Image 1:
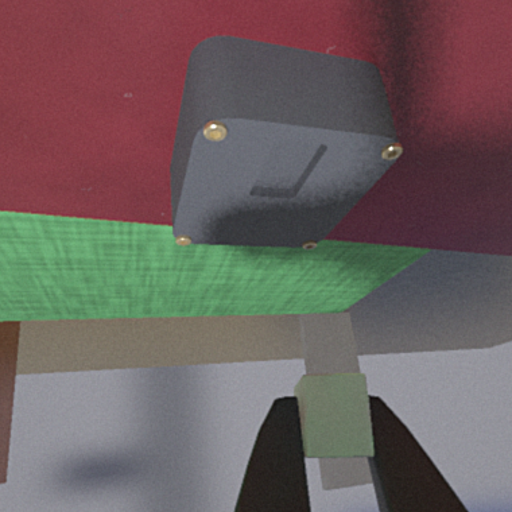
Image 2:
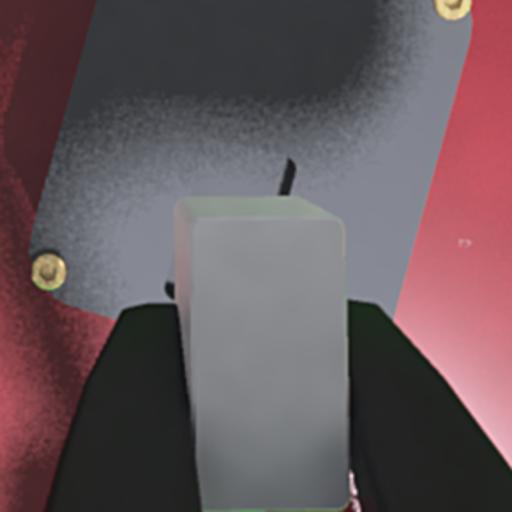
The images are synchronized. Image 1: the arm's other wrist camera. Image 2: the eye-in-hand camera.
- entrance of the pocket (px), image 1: (286, 172)
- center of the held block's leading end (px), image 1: (325, 381)
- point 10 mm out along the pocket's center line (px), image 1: (289, 196)
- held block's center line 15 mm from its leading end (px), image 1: (329, 434)
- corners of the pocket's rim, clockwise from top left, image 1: (276, 139), (329, 145), (293, 198), (248, 195)
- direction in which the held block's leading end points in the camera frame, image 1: [-0.02, -0.94, 0.34]
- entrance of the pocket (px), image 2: (230, 228)
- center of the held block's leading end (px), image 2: (241, 320)
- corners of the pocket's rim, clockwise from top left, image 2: (206, 134), (299, 160), (253, 324), (161, 296)
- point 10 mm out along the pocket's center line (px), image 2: (233, 236)
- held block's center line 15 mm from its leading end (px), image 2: (261, 350)
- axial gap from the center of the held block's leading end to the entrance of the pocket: 73.6 mm
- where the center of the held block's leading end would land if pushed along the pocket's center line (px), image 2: (218, 232)
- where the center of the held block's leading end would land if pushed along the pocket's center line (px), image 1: (292, 170)
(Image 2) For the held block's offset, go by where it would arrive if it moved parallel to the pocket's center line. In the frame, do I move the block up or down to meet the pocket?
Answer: up
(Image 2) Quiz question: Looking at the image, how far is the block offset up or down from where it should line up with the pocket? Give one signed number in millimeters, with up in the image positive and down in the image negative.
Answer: -0.7 mm
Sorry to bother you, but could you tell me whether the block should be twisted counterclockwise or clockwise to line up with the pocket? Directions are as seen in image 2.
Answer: Clockwise
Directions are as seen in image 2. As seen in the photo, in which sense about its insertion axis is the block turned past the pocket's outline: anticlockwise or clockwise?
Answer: anticlockwise
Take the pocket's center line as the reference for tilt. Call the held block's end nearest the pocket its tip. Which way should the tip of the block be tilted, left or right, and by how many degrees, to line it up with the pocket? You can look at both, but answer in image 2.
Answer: Right, 5 degrees
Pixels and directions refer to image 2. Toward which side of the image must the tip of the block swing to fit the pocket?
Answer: Right
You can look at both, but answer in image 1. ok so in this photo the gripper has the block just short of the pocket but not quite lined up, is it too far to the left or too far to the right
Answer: too far to the right
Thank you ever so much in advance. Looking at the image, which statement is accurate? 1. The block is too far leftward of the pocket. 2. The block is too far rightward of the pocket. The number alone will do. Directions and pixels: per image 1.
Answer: 2
